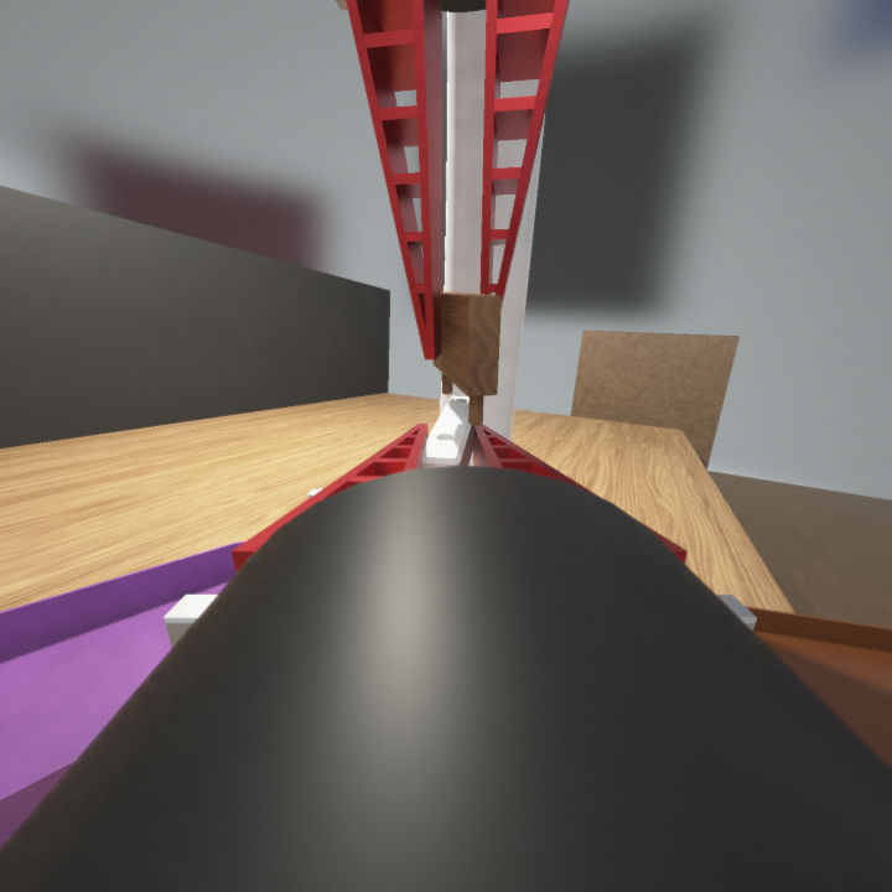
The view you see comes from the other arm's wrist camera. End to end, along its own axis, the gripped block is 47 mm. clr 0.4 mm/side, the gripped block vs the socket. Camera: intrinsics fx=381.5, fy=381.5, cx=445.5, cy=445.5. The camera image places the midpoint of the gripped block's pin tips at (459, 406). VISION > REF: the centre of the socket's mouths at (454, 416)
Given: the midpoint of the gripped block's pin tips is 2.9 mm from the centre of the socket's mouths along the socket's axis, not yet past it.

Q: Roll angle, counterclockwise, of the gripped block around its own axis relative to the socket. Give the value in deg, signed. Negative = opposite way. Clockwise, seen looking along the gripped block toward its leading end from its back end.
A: 24
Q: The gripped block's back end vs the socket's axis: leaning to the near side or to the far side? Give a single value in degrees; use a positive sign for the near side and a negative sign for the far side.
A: -1
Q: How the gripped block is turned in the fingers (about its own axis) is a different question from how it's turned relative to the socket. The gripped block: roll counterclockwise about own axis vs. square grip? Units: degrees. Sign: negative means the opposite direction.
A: 24
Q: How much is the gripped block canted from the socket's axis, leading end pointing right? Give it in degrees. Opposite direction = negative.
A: -1
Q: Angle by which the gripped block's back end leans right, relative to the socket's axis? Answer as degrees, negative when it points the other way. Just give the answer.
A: 1
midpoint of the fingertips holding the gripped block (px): (459, 357)
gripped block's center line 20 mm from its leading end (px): (460, 362)
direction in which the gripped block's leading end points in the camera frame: [0.01, 0.92, 0.40]
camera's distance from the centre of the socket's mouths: 16.9 cm
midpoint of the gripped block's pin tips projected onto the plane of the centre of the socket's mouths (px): (459, 412)
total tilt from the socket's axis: 1°
